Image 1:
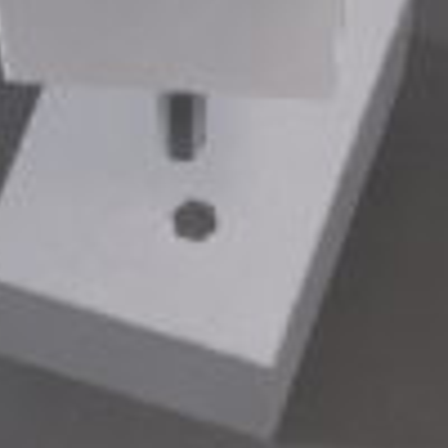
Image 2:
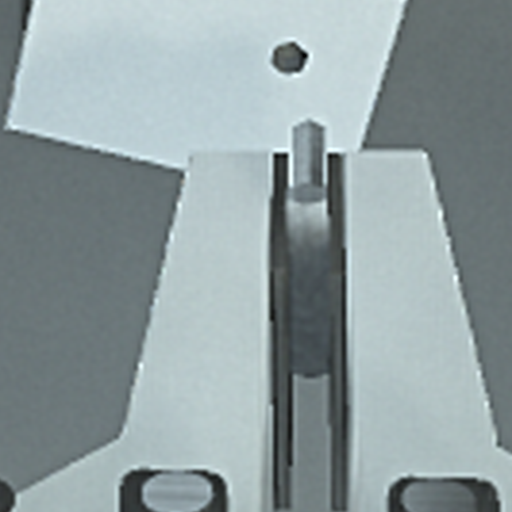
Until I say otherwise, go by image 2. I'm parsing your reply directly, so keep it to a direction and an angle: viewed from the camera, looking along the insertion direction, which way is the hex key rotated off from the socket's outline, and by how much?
counterclockwise 15.5°
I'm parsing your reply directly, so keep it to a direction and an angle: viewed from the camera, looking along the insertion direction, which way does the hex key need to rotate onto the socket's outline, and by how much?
clockwise 15.5°
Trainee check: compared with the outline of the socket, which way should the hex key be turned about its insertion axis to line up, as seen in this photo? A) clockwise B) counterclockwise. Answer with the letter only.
A
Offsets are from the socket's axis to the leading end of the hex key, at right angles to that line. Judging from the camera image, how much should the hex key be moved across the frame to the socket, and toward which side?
1.9 mm toward the left
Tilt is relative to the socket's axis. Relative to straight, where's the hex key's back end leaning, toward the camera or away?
It's leaning toward the camera.
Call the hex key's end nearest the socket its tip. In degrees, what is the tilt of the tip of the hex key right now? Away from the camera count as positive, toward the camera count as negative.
+1.7°
